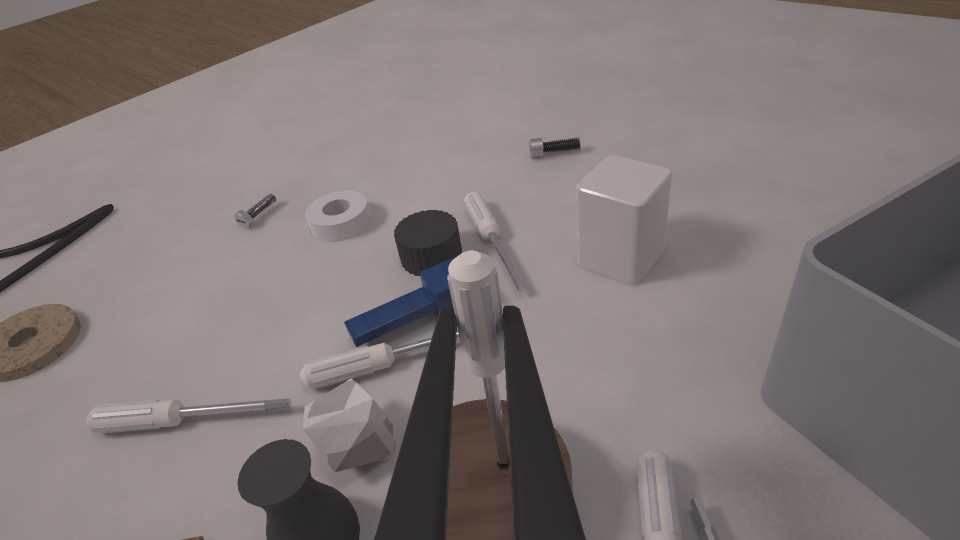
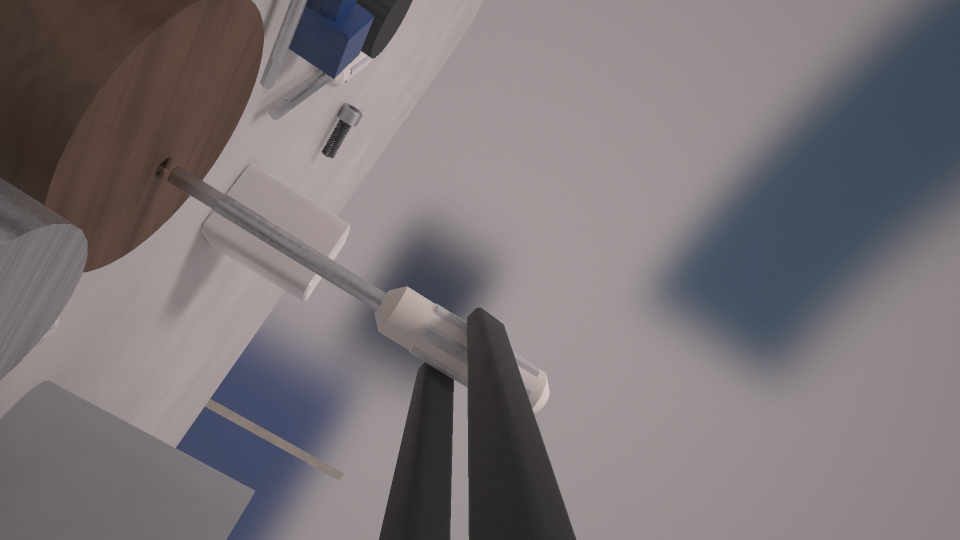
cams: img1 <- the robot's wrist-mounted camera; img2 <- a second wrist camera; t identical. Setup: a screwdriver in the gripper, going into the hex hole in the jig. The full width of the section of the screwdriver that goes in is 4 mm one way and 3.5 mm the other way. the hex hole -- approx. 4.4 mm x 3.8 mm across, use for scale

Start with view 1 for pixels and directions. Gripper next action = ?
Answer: Turn the screwdriver 6° counterclockwise, as seen from its back end. Then push it straight in.
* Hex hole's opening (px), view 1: [503, 463]
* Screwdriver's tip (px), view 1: [503, 459]
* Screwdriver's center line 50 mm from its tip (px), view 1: [486, 360]
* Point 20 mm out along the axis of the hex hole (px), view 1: [498, 427]
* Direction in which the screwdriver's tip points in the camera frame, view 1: [0.12, 0.76, 0.64]
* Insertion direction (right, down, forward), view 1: [0.12, 0.76, 0.64]
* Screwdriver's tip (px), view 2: [173, 174]
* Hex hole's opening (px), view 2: [163, 167]
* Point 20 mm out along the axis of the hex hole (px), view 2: [256, 225]
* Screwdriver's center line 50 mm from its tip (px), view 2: [396, 311]
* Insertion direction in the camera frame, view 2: [-0.83, -0.53, -0.16]
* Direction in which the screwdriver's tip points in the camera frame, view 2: [-0.83, -0.53, -0.16]
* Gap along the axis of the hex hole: 2.1 mm
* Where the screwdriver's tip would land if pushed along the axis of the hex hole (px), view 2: [163, 167]
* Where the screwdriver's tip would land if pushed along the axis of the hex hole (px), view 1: [503, 463]
